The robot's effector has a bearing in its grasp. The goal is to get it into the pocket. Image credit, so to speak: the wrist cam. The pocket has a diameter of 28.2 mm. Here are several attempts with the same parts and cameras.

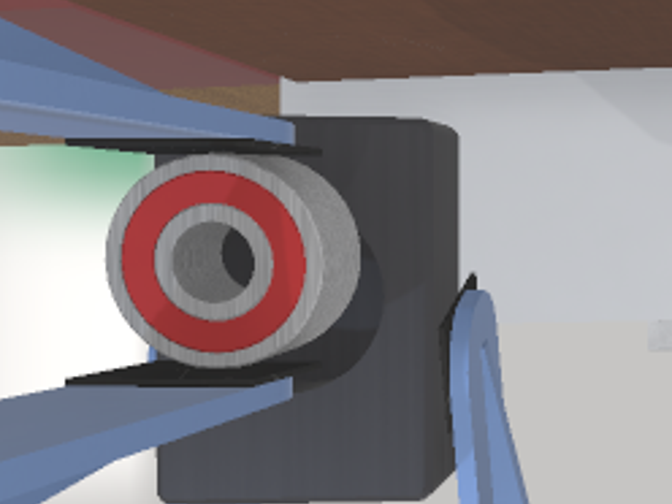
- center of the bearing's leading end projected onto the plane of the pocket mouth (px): [280, 251]
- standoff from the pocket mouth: 7.1 mm

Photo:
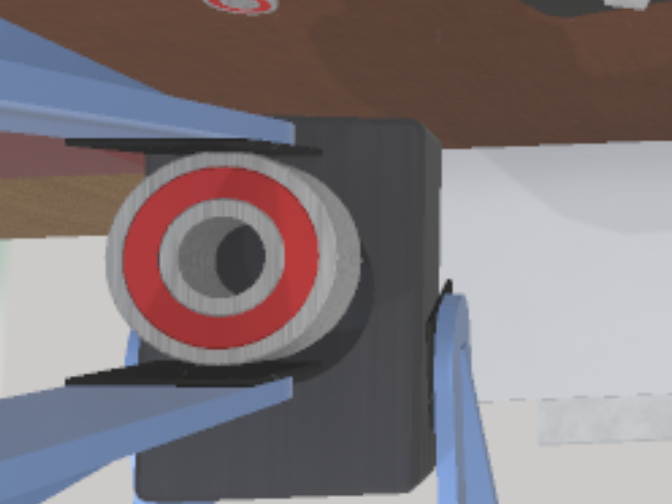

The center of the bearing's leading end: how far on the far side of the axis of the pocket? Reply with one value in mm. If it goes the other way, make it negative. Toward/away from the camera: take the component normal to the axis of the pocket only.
-0.4
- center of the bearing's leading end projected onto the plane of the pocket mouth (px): [278, 263]
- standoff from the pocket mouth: 10.7 mm

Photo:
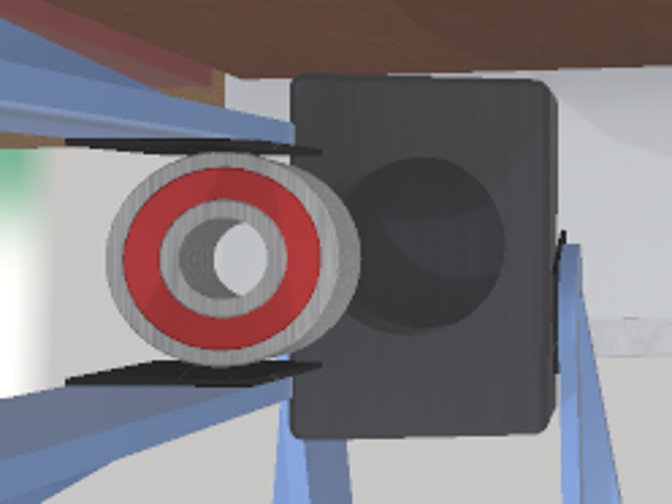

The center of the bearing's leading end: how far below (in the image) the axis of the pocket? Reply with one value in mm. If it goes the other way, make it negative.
+1.6
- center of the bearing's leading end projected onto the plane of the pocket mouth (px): [292, 255]

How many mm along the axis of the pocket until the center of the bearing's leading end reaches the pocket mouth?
Hard to tell when looking along the axis: roughly 11 to 31 mm. A look from the side would settle it.

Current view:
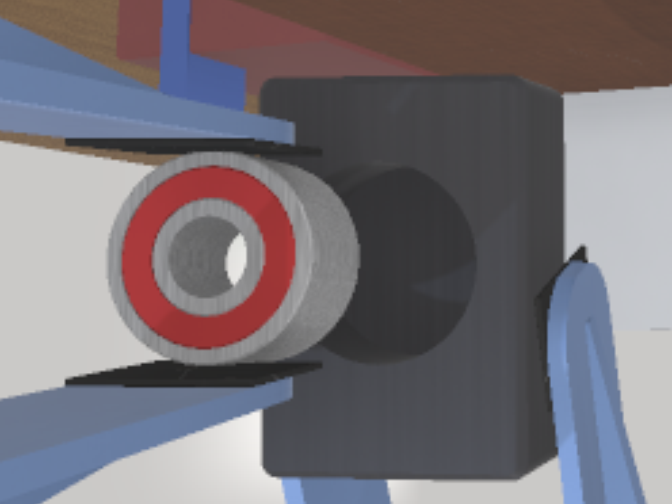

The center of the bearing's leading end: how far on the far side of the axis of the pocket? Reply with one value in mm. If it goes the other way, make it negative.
+15.0
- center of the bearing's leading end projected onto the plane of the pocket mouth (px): [273, 260]
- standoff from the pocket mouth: 2.6 mm
